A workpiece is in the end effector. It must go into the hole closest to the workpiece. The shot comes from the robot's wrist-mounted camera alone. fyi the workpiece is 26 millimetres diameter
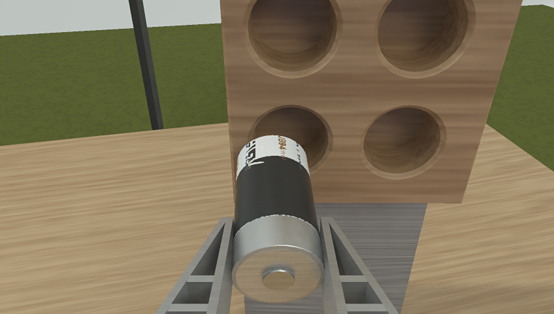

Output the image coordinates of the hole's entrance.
(290, 144)
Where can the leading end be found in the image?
(272, 163)
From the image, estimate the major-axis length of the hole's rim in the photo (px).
77 px
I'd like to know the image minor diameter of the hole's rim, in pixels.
66 px
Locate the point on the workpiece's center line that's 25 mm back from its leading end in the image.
(274, 211)
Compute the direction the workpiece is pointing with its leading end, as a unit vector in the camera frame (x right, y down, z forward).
[-0.04, -0.61, 0.79]
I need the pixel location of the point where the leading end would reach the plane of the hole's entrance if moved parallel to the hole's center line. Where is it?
(272, 157)
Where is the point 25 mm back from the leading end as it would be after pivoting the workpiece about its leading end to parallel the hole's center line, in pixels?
(271, 206)
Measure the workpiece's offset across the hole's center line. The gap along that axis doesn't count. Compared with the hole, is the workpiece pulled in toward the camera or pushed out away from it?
Pushed out
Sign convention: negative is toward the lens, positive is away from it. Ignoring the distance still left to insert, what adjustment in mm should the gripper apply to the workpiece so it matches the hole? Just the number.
-5.7
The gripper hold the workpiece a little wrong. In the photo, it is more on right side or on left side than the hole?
Left side
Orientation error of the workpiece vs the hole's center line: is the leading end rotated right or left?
Left
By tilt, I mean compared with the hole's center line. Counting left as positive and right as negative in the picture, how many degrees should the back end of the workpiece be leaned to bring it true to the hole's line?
3°
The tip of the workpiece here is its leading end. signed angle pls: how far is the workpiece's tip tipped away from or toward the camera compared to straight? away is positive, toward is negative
-6°
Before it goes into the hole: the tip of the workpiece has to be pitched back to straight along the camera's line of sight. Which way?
Away from the lens
